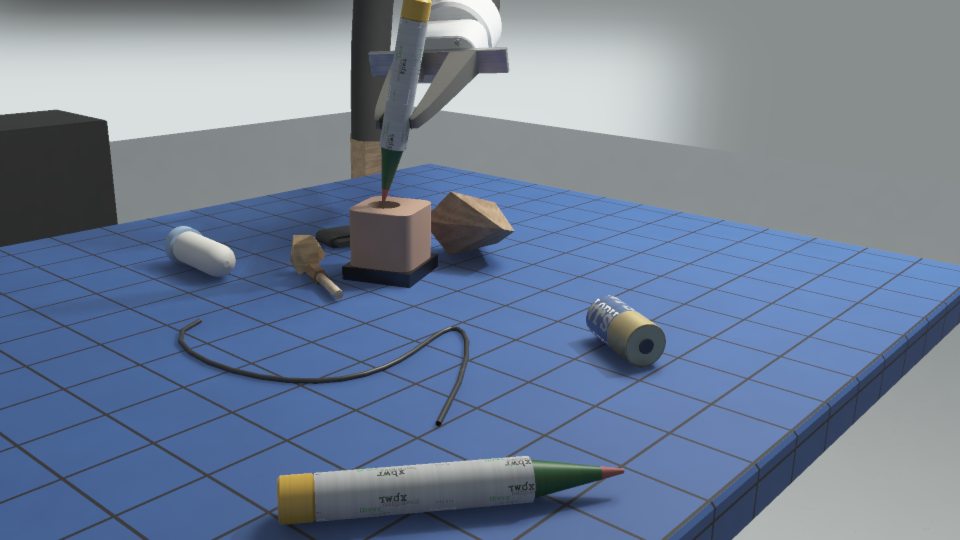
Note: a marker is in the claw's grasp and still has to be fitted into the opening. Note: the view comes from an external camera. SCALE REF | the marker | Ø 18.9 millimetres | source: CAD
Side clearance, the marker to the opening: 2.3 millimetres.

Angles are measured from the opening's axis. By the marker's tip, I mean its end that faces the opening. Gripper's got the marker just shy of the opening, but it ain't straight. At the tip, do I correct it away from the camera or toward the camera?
Toward

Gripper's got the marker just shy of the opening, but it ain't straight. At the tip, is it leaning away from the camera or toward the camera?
Away

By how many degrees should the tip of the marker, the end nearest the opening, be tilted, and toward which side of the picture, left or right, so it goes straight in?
10° to the right
